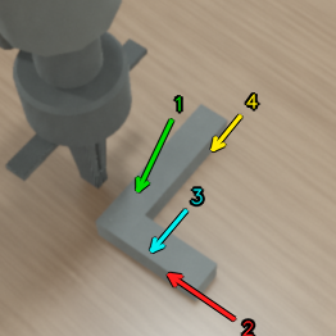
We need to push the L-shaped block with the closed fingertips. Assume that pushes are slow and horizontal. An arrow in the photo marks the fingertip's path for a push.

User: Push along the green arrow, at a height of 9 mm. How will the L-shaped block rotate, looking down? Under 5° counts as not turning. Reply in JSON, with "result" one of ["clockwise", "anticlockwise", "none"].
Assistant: {"result": "none"}
